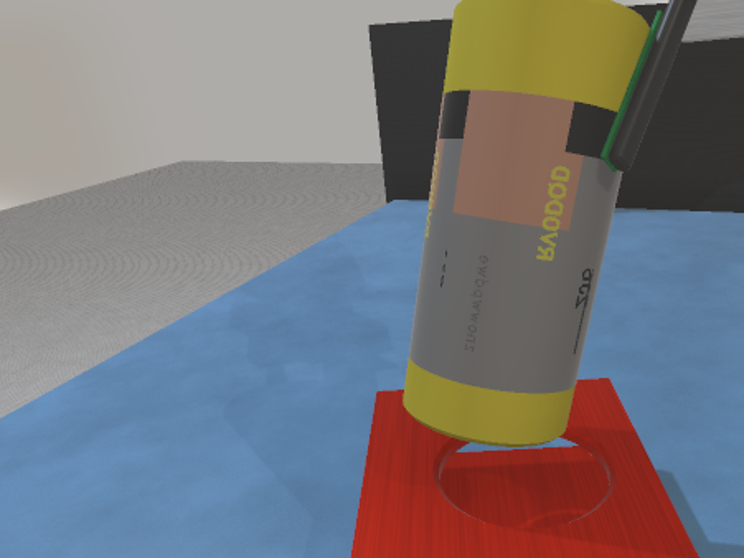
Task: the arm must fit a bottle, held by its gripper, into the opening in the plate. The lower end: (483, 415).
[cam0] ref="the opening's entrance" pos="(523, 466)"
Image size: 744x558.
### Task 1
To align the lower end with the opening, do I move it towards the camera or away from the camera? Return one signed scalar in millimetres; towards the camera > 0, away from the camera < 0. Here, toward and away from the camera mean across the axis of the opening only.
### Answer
5.3
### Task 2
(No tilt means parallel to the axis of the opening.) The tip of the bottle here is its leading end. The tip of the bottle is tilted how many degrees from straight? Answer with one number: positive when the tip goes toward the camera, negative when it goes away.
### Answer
+13°
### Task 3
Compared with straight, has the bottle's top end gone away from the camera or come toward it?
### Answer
Away
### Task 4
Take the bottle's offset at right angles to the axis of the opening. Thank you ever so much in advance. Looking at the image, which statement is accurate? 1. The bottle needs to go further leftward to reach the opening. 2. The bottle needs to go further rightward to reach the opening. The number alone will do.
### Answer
2
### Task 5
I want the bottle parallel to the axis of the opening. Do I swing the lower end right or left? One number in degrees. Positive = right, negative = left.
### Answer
10
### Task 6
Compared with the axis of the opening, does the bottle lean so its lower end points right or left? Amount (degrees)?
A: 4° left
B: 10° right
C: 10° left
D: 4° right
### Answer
C
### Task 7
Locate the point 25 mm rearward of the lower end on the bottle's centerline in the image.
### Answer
(495, 348)
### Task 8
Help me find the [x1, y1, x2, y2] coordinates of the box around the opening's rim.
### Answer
[439, 419, 609, 524]
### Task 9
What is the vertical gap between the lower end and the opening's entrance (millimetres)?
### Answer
18.1
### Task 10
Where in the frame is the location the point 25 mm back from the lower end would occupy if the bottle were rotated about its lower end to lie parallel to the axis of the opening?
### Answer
(481, 353)
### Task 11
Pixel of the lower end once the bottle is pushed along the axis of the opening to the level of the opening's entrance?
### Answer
(484, 457)
